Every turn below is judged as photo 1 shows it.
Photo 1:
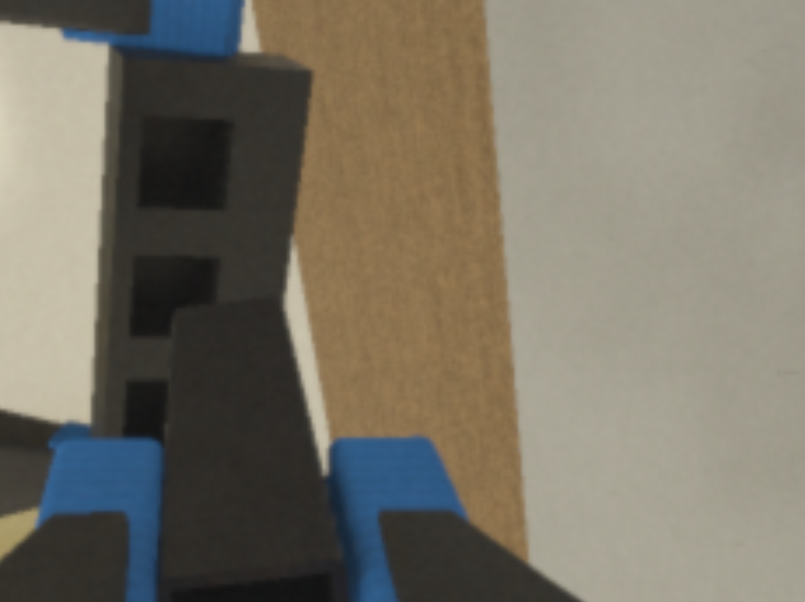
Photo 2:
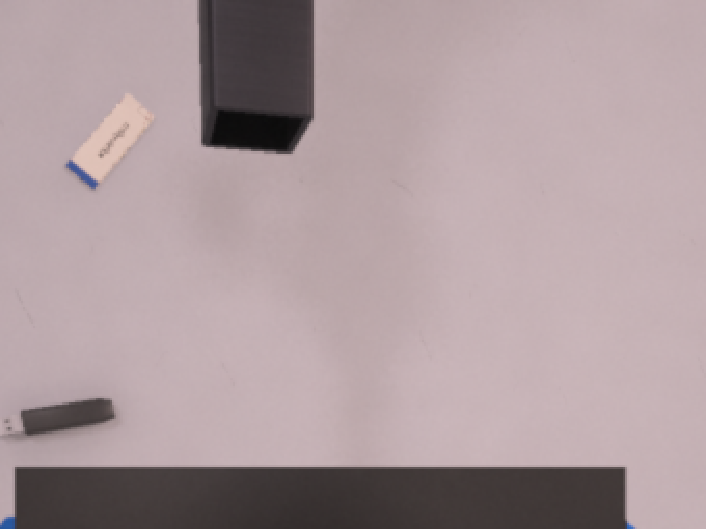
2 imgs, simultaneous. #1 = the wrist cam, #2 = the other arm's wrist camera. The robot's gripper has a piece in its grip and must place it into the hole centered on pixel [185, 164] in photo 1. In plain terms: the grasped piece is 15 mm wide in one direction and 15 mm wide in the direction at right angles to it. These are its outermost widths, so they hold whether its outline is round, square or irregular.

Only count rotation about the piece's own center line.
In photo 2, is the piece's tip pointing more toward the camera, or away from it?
toward

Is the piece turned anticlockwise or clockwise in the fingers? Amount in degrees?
7° anticlockwise

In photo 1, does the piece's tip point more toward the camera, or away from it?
away
